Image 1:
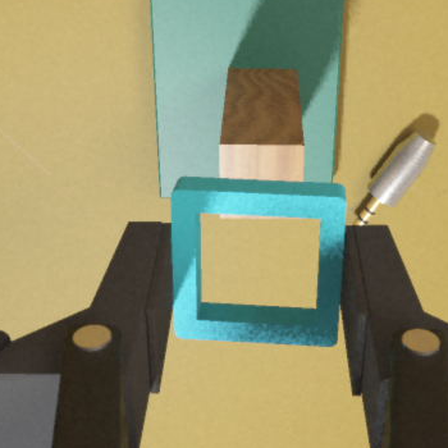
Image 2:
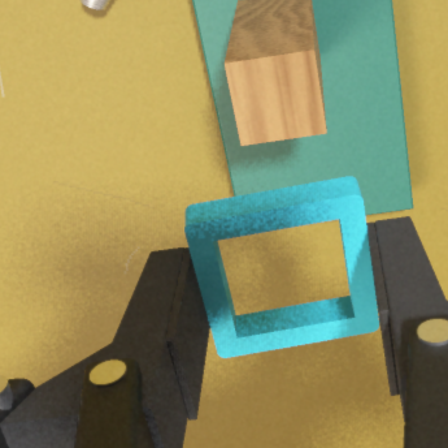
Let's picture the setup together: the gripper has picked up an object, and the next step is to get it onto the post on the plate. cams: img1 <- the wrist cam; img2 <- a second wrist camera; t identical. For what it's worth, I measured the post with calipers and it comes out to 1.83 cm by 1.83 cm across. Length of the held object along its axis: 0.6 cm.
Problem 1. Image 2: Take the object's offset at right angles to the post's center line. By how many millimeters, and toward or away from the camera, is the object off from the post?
10.0 mm away from the camera.

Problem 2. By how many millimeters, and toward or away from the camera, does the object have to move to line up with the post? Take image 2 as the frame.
10.0 mm toward the camera.

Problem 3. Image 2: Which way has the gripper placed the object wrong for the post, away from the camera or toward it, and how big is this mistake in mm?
Away from the camera, 10.0 mm.

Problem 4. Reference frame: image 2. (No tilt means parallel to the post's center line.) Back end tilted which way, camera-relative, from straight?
Away from the camera.

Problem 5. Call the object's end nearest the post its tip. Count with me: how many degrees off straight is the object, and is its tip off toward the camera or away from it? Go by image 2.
4 degrees, toward the camera.

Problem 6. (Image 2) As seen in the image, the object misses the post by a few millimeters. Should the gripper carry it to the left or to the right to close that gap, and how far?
To the left, 2.2 mm

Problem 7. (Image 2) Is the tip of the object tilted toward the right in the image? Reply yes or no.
no

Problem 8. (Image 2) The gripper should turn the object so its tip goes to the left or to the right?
So the tip goes to the right.
